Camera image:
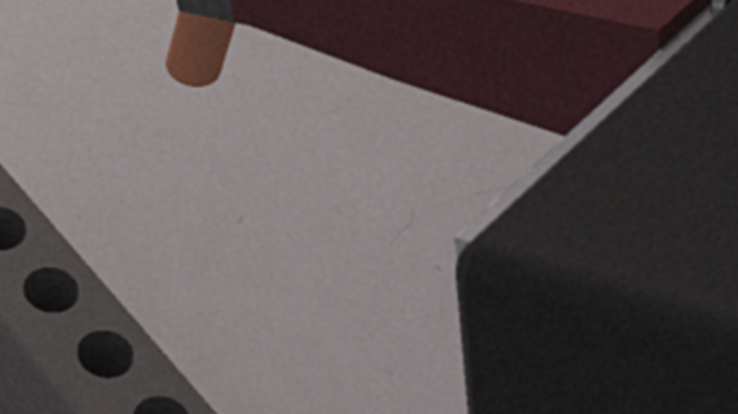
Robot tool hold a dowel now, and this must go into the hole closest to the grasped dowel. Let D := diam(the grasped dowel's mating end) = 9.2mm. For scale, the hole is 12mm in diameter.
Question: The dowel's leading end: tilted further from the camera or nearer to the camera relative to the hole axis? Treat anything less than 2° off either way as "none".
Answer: none
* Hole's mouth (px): [105, 354]
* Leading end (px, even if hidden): [192, 70]
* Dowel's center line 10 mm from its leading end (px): [204, 26]
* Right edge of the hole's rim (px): [133, 361]
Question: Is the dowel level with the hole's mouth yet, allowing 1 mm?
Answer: No
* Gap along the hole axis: 85.3 mm
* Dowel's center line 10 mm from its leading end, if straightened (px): [204, 26]
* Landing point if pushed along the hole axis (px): [110, 357]
